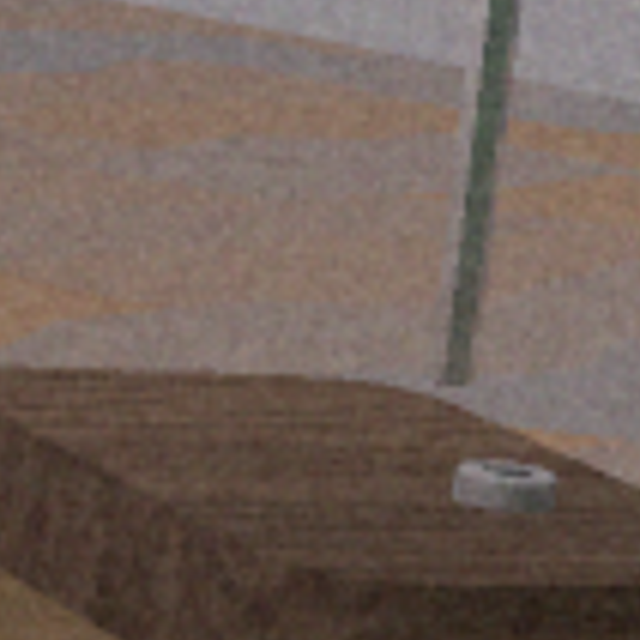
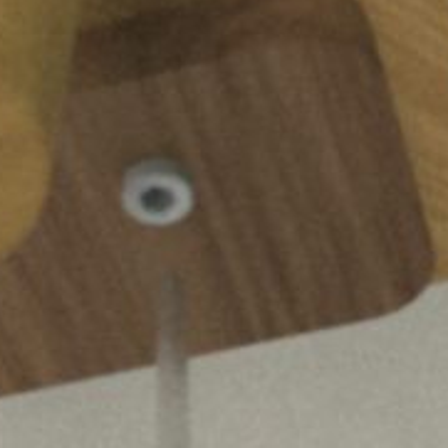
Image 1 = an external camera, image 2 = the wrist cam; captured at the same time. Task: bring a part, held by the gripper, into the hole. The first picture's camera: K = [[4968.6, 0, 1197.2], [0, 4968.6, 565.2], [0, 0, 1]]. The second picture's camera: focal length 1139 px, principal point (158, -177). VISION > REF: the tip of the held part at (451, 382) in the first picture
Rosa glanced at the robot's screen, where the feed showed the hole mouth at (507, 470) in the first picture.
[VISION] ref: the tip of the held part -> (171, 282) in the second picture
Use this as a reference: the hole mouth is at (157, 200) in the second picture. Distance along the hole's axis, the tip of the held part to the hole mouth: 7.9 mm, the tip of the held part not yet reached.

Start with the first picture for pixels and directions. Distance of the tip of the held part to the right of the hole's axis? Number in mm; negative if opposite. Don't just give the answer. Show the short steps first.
Tip at (451, 382), hole at (507, 470)
Gap along the axis ≈ 7.9 mm
Pushed straight in, it lands at (441, 468)
Its miss has a component of 65.5 px left
Scale that way ≈ 11.18 px/mm
Offset = 65.5 / 11.18 = 5.9 mm
Answer: -5.9
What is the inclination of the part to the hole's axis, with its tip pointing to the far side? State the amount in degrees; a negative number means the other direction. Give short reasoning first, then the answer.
If it were straight, the part would be seen about 81° from end-on
It's seen about 80° from end-on
Its tail end leans 81 - 80 = 1° to the near side, so its tip points to the far side
Answer: 1
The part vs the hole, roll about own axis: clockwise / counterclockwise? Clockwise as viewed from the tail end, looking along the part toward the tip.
clockwise
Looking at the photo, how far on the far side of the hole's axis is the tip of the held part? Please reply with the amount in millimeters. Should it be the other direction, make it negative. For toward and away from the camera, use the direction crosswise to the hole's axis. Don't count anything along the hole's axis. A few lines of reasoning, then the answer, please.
The first picture: tip at (451, 382), hole at (507, 470)
The second picture: tip at (171, 282), hole at (157, 200)
Let g be the gap along the axis, d the offset away from the first picture's camera, and s the offset to the right in the first picture
s ≈ -5.9 mm
In the first picture it looks 7.2 mm out along the axis: 0.98 g + 0.18 d = 7.2
In the second picture it looks 1.8 mm across the axis (right is positive): -0.98 d + 0.18 s = 1.8
Solving: g = 7.9 mm, d = -2.9 mm
Answer: -2.9
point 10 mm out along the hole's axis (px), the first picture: (519, 362)
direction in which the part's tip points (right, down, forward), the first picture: [-0.15, 0.97, 0.18]
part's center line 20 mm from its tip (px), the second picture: (173, 423)
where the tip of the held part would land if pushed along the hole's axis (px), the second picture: (171, 235)
